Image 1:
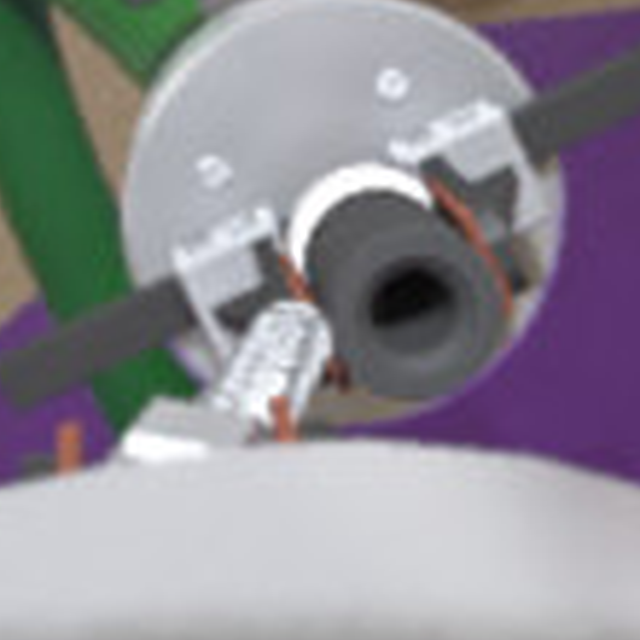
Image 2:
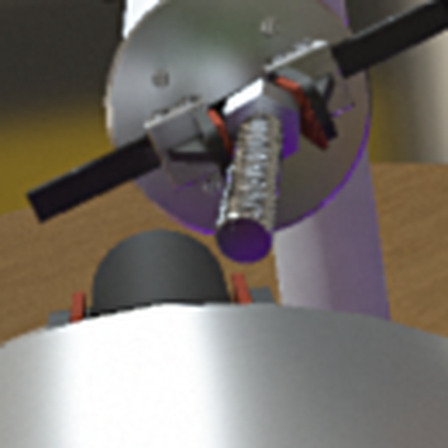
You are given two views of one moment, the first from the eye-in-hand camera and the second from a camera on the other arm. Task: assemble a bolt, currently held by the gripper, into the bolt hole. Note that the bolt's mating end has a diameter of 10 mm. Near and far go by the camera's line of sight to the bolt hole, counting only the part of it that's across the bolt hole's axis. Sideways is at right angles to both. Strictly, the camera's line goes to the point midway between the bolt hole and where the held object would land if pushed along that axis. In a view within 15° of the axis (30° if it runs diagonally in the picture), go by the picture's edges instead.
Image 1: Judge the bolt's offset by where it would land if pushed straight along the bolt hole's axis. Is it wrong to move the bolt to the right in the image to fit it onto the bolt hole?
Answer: No
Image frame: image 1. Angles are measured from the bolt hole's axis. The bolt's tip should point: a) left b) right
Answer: a
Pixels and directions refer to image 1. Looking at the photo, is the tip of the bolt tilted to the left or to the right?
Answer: To the right.
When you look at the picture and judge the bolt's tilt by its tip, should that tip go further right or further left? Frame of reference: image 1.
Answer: The tip should go further left.
